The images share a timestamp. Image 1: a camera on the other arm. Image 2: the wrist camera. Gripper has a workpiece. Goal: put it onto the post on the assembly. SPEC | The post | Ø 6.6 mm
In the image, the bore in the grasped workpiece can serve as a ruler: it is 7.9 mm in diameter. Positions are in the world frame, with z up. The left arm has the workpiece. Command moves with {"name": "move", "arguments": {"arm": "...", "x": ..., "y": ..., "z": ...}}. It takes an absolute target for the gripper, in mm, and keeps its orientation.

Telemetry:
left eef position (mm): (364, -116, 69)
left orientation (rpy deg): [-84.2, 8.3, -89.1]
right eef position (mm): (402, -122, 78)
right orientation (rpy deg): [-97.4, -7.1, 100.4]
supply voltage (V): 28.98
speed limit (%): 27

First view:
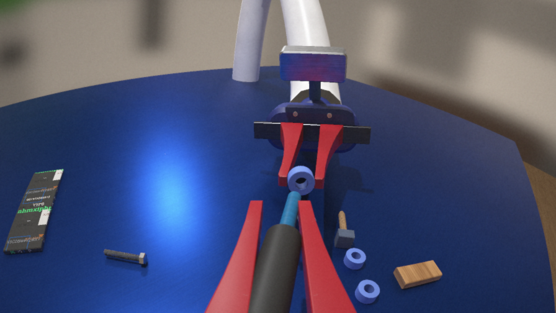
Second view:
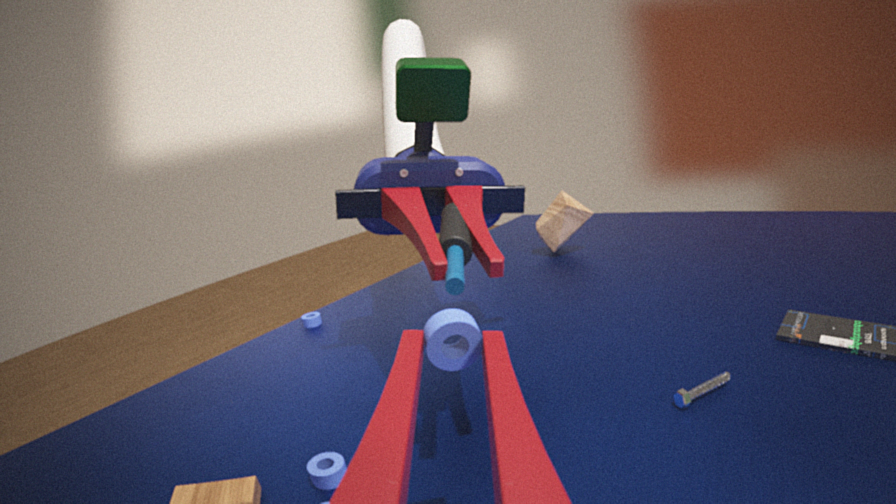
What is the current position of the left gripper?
(364, -116, 69)

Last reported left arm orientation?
[-84.2, 8.3, -89.1]

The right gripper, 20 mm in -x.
{"name": "move", "arguments": {"arm": "right", "x": 382, "y": -122, "z": 78}}
